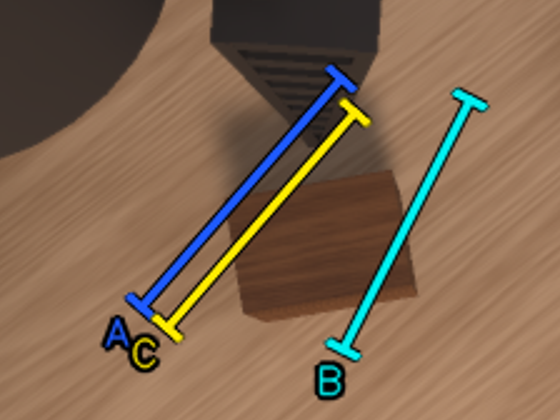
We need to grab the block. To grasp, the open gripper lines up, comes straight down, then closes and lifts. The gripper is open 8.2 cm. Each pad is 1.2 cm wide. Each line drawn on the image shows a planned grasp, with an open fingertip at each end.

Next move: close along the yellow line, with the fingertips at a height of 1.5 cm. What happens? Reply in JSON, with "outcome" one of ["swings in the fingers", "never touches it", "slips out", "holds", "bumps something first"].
{"outcome": "slips out"}
